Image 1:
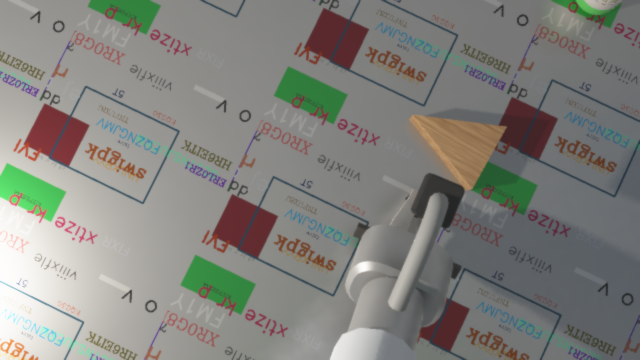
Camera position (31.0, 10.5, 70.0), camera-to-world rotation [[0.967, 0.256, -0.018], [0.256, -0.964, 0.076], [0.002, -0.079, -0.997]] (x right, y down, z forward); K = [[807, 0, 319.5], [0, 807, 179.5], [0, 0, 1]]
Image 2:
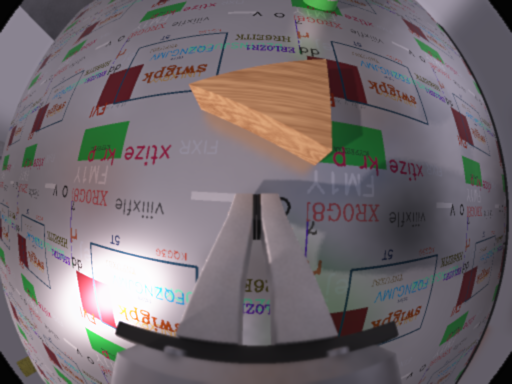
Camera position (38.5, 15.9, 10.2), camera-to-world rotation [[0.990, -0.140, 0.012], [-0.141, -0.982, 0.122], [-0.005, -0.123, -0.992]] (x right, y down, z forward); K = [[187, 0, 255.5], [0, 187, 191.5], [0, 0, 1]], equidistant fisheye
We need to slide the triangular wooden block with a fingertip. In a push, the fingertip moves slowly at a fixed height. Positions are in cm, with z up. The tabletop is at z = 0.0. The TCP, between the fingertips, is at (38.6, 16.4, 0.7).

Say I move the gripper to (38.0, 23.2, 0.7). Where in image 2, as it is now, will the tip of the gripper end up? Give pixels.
(232, 94)

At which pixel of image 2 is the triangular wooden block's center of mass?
(279, 102)

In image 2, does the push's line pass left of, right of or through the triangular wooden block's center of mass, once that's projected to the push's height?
Left of it

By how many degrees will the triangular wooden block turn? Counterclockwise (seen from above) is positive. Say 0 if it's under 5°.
-34

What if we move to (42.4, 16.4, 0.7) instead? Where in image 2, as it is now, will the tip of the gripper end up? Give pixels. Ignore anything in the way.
(327, 194)

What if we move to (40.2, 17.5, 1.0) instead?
(284, 178)
